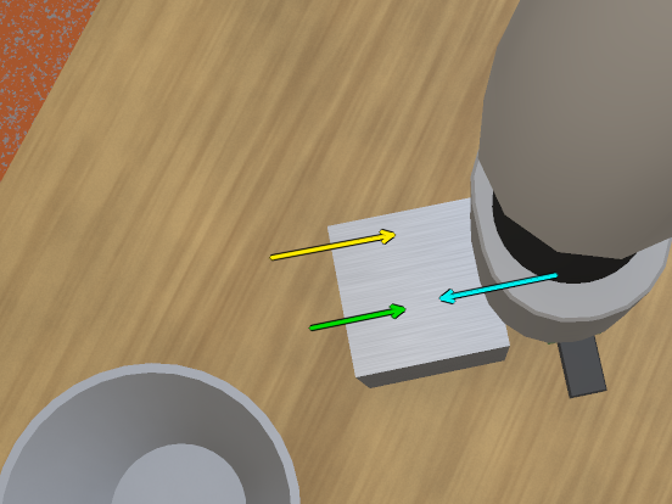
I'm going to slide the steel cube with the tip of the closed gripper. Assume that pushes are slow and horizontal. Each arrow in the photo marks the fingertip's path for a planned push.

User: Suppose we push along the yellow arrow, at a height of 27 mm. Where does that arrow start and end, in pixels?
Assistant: From (272, 257) to (392, 235)

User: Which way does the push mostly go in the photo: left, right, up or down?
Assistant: right

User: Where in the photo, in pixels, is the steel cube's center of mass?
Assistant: (421, 297)

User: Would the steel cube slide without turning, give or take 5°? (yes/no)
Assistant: no
